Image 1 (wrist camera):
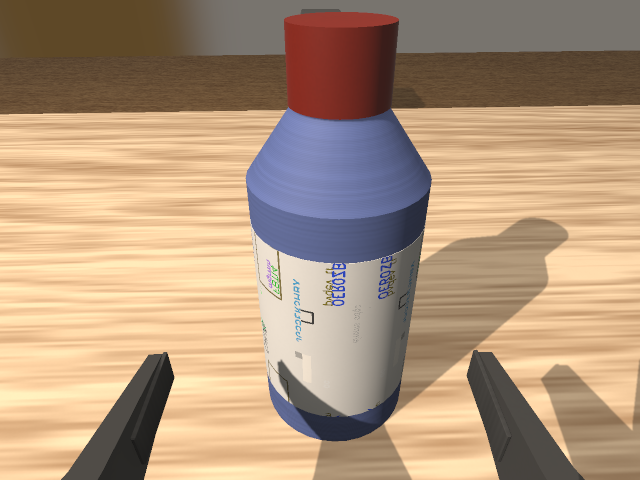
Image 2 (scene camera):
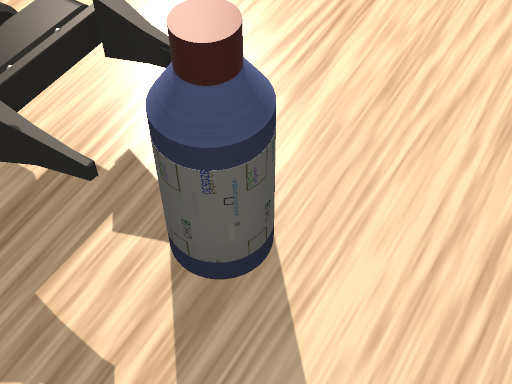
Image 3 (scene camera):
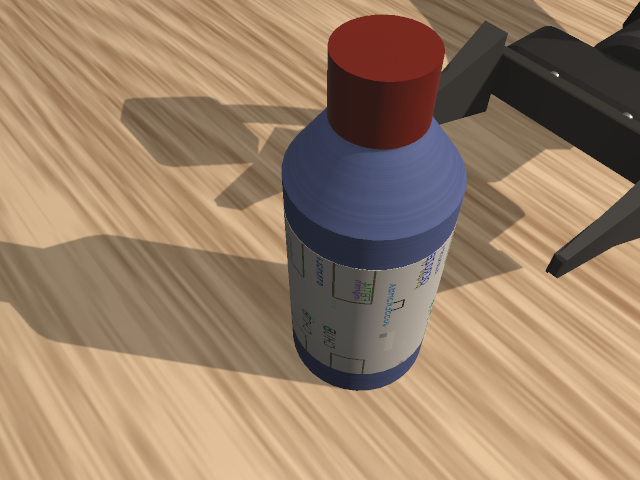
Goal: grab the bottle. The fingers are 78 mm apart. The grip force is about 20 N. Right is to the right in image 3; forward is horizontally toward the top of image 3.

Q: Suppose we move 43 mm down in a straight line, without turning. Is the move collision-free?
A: No
